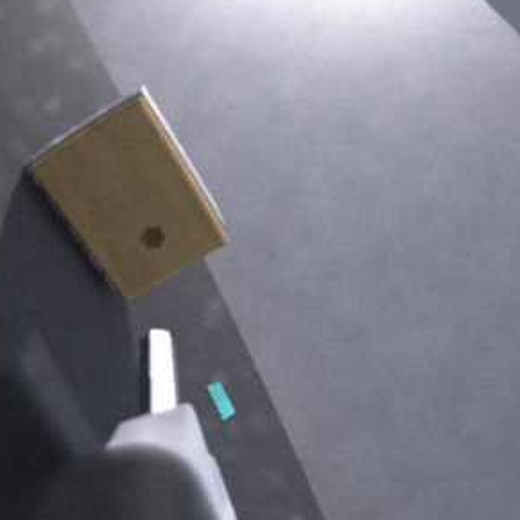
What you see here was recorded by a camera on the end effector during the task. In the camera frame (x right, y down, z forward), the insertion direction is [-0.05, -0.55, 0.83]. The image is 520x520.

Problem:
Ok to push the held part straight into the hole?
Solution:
No. Turn the held part 11 degrees anticlockwise, as seen from its back end. Then guide it straight in.
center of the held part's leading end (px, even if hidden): (157, 342)
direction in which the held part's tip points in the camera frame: [-0.05, -0.55, 0.83]
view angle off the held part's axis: 30 degrees
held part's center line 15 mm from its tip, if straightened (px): (158, 377)
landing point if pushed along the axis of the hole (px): (153, 238)
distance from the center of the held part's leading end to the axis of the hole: 0 mm
